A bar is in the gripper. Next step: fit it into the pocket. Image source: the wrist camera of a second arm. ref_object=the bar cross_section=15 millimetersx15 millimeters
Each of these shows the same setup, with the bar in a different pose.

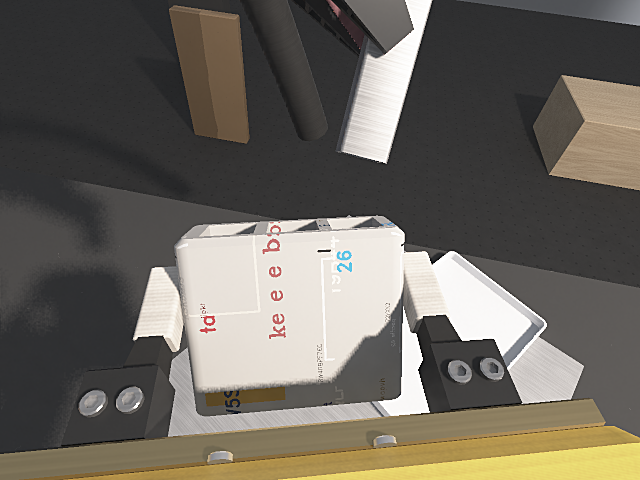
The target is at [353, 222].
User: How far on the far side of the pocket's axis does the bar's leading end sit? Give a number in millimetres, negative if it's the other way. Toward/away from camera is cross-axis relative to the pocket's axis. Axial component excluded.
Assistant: 7
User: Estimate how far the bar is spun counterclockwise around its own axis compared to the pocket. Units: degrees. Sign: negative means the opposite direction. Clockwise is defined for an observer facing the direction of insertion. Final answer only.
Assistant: -2
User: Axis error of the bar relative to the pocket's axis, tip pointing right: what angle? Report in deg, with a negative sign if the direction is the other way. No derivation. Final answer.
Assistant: -16
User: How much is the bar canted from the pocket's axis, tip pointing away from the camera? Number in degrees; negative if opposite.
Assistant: -4
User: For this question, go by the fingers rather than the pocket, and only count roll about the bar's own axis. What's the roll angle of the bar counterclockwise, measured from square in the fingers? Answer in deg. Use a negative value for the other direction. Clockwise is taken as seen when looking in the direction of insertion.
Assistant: -2
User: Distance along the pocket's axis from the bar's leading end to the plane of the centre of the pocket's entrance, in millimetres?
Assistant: 20 mm

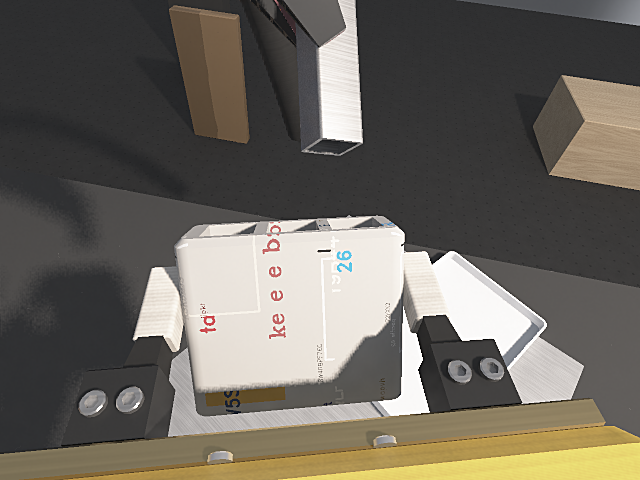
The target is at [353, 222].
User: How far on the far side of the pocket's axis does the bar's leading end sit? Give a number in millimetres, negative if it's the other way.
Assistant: 7
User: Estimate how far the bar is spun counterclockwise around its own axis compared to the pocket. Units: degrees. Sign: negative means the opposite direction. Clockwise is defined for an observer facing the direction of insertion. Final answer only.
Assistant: 23
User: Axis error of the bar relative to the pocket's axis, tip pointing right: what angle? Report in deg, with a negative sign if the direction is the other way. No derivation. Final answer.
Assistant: 2
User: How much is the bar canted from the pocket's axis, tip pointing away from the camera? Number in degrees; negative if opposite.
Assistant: -17
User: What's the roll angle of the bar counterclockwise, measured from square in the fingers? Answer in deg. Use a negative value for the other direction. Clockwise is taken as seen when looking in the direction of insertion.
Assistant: 23
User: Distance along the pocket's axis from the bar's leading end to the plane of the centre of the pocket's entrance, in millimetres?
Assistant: 23 mm

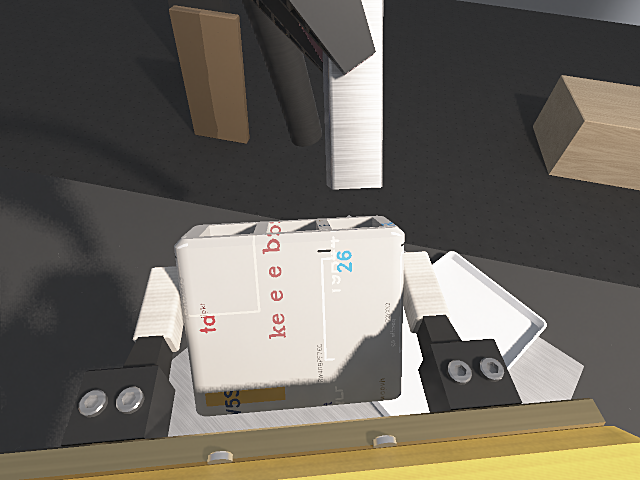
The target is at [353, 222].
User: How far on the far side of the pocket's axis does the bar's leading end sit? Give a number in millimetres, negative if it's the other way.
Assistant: 0
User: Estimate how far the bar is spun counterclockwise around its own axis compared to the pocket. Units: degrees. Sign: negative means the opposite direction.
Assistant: 0
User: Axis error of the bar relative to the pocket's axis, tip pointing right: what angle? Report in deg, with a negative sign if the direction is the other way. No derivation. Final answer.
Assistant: 0
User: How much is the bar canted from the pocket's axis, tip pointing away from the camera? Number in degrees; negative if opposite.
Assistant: 0
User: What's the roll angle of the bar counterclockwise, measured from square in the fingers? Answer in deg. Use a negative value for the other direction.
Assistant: 0
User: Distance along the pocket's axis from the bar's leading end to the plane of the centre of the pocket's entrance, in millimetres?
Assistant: 12 mm
